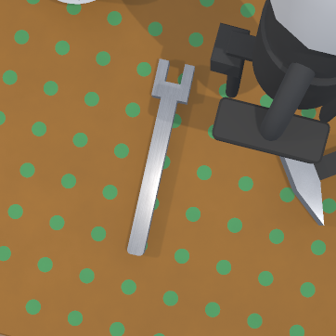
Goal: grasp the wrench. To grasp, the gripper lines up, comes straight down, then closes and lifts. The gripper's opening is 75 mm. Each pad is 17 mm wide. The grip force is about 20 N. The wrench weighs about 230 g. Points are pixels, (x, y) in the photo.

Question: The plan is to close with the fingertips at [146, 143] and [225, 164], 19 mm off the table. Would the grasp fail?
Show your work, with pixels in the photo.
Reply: Way in: clear.
Between the pads: nothing. They close 10 mm short of it.
Answer: Yes
